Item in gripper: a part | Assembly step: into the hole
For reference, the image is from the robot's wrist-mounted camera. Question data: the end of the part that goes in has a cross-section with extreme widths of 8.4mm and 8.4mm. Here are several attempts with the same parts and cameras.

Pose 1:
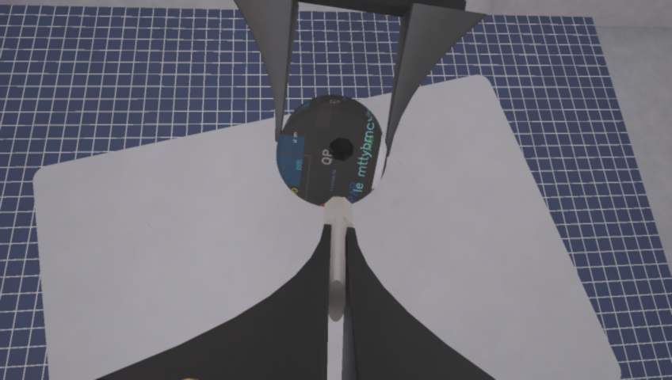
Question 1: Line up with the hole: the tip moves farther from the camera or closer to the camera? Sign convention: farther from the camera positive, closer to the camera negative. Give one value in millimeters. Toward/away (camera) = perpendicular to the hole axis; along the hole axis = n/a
-5.7

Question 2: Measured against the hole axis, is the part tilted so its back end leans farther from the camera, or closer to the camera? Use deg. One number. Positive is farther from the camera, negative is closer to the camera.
+0.1

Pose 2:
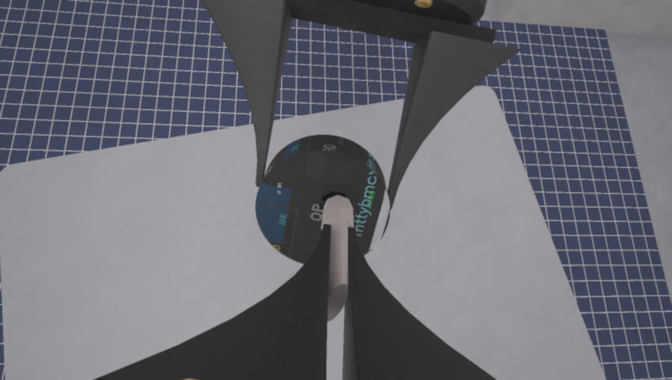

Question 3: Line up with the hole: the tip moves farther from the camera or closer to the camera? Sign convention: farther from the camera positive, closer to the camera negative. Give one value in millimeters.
+1.2

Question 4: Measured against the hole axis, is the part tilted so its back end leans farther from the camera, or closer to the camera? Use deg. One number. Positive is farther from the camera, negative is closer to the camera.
0.0

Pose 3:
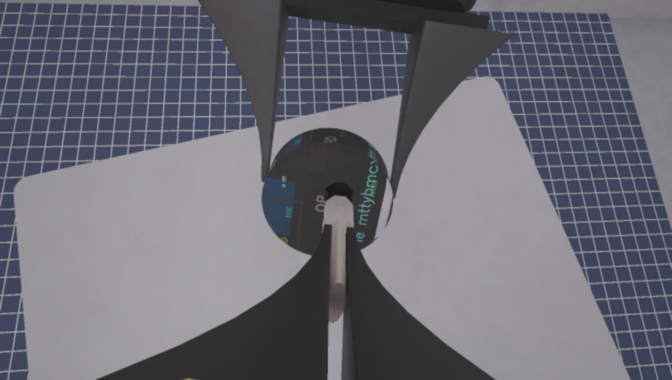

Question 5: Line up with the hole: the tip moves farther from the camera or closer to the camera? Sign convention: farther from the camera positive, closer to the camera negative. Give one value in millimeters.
0.0

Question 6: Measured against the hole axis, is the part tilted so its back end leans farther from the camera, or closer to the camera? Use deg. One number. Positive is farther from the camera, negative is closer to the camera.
0.0

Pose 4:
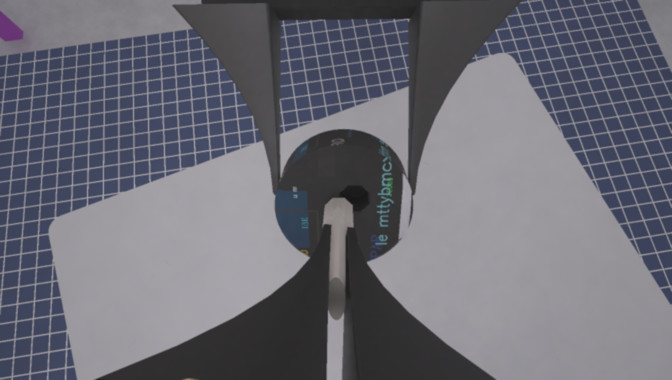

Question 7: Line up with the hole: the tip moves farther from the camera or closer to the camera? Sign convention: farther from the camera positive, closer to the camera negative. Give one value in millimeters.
-2.9

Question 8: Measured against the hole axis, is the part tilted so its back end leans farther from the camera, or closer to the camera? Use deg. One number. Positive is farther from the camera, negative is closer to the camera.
-2.6

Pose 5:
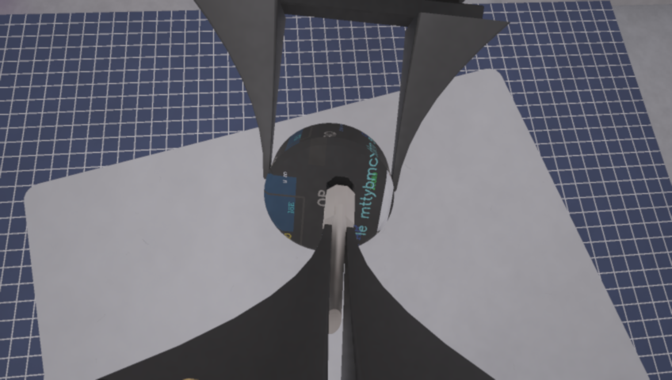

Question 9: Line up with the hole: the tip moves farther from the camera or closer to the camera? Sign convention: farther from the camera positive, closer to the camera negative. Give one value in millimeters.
+3.1

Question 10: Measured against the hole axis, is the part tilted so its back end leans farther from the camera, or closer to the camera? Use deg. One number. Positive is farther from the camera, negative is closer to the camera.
+15.7

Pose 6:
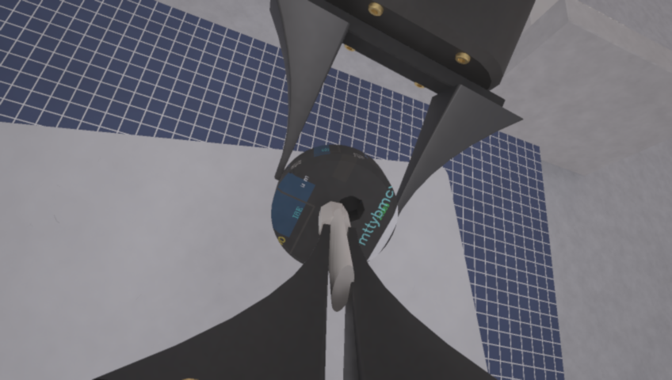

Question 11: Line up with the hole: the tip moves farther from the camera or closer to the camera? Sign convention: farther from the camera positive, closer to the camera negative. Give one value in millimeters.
+4.0

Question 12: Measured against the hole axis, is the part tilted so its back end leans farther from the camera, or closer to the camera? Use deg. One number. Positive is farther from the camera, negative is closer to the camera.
0.0
